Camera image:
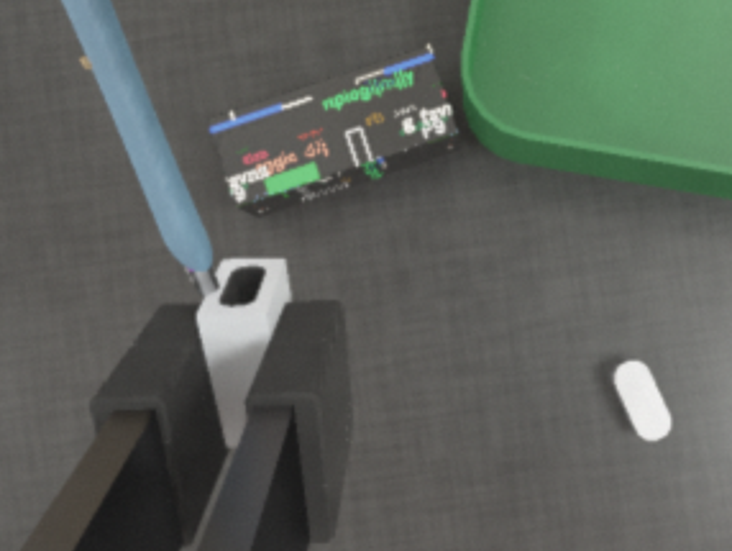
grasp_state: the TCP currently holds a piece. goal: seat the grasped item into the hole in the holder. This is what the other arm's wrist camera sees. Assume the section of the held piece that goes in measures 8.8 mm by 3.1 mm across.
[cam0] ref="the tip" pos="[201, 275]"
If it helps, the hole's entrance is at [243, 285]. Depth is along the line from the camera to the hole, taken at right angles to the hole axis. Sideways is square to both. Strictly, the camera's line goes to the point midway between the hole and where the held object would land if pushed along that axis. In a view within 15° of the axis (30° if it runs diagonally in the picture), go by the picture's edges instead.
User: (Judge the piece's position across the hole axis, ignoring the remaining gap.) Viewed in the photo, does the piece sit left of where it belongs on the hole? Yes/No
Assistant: Yes
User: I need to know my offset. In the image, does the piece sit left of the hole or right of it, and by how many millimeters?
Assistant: Left of it, 5.3 mm
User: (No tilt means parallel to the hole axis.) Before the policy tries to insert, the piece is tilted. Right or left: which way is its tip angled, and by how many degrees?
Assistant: Right, 7 degrees
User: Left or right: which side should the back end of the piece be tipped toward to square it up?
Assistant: Right
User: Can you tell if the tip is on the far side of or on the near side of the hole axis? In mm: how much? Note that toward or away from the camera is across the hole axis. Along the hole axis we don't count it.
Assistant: 2.1 mm to the far side
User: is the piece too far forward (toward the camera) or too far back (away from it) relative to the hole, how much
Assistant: too far back, 2.1 mm
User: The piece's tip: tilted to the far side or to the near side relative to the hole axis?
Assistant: Far side
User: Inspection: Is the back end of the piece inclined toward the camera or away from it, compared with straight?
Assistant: The back end is inclined 15° toward the camera.
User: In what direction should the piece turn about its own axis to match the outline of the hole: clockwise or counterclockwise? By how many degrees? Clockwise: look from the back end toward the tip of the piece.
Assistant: 31° clockwise
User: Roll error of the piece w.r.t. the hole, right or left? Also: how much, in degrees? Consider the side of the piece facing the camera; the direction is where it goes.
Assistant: 31° right
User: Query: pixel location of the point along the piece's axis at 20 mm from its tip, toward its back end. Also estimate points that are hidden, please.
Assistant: [154, 164]
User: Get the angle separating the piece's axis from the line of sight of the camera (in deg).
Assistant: 47
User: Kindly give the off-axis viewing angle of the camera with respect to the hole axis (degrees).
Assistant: 60
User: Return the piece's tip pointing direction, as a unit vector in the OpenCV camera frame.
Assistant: [0.03, 0.67, 0.75]
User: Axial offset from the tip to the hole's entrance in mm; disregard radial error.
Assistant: 1.7 mm
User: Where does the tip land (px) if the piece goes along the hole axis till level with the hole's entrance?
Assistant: [203, 285]
